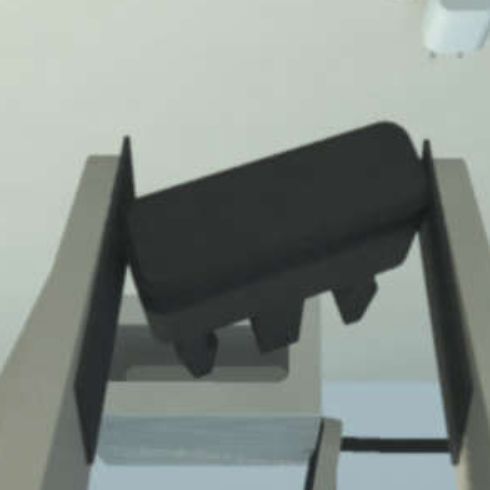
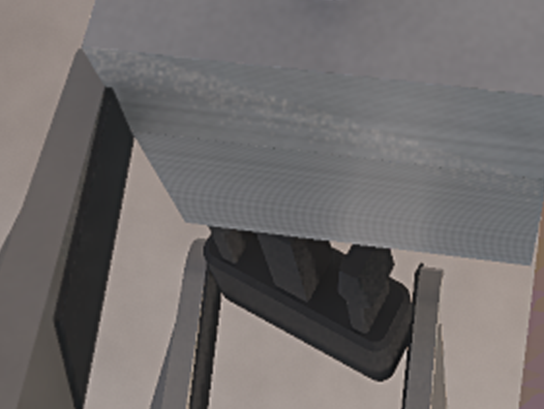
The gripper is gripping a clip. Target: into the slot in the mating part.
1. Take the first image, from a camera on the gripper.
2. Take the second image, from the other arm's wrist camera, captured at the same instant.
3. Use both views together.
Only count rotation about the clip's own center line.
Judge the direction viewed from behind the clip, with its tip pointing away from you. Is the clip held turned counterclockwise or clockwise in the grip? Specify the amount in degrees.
Counterclockwise, 20 degrees

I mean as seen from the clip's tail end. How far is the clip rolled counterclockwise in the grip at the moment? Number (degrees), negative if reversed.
+20

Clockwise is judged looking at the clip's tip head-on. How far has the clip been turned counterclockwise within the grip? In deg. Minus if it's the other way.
-20

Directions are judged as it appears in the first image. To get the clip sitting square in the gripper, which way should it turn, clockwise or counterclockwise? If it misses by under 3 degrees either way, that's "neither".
Clockwise
